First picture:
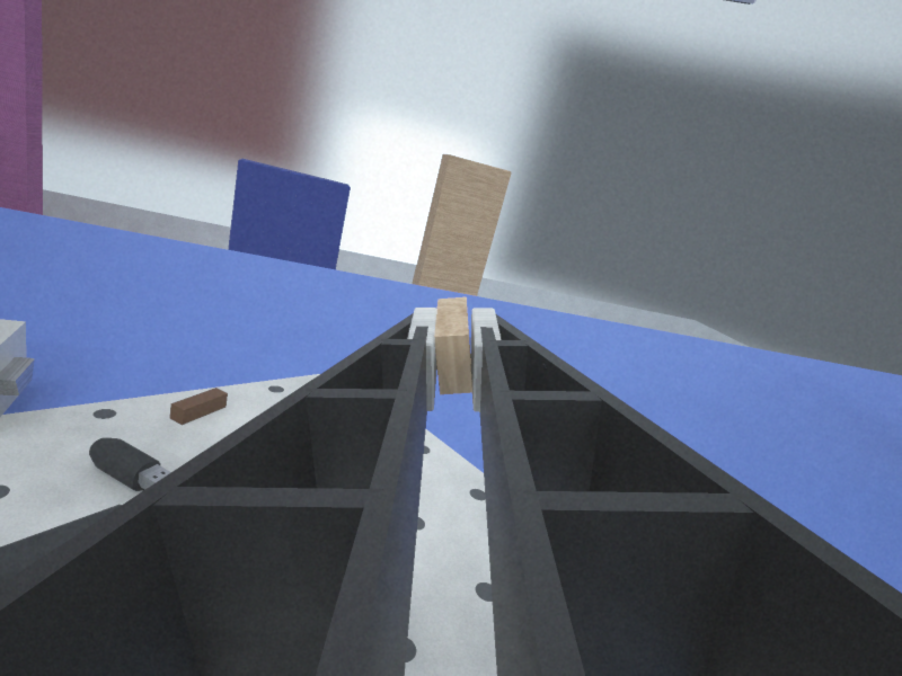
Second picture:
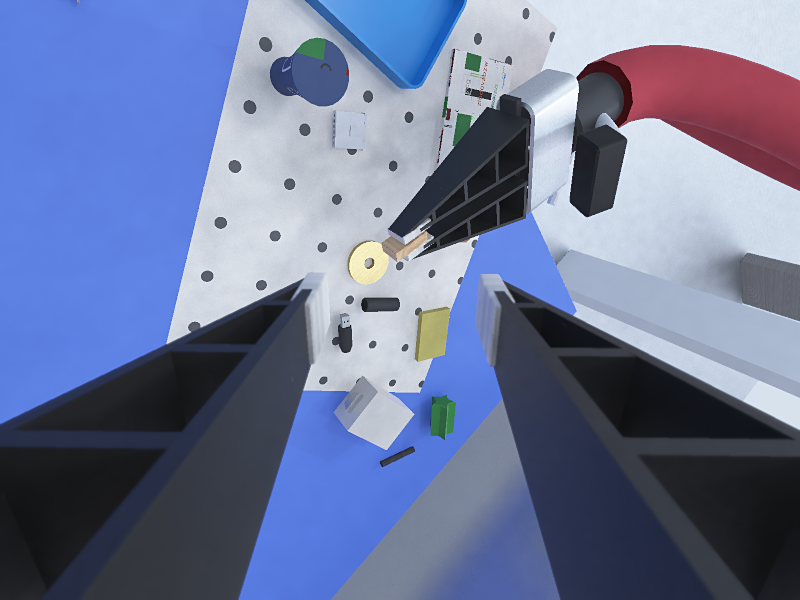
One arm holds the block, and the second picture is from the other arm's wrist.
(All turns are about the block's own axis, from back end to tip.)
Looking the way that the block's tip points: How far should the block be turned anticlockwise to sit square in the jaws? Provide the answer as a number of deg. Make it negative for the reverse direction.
-5
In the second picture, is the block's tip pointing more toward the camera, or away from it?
Toward
